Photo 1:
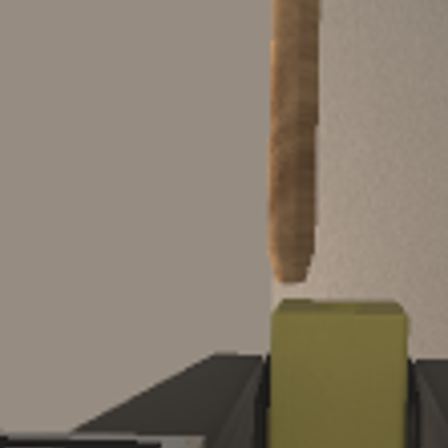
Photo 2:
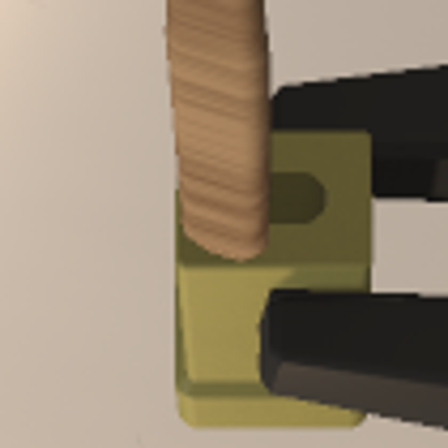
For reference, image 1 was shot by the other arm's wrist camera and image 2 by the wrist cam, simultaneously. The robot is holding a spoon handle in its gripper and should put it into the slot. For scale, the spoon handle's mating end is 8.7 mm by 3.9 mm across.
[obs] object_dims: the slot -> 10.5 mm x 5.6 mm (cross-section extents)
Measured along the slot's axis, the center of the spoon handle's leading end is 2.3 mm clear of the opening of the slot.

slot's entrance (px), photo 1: (340, 306)
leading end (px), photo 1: (291, 282)
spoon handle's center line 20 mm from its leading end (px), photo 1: (294, 111)
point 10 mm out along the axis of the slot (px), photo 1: (342, 218)
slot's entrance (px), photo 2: (274, 198)
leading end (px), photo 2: (226, 244)
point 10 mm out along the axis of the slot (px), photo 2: (274, 158)
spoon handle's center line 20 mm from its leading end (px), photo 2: (222, 164)
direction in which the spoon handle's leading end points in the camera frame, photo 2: [0.00, 0.27, 0.96]
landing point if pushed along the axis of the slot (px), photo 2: (226, 253)
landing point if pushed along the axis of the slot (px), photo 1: (290, 302)

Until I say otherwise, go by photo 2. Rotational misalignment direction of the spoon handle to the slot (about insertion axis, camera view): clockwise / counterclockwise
clockwise

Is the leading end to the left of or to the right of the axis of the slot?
left

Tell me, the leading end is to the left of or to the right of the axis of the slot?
left

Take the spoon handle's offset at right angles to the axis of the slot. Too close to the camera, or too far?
Too close.

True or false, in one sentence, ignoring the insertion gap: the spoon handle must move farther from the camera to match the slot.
True, it must move farther from the camera.

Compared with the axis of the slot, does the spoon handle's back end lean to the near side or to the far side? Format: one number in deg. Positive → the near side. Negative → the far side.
0

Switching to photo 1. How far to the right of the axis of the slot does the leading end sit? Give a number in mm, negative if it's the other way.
-5.7

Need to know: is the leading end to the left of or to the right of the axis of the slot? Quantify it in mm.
5.7 mm left
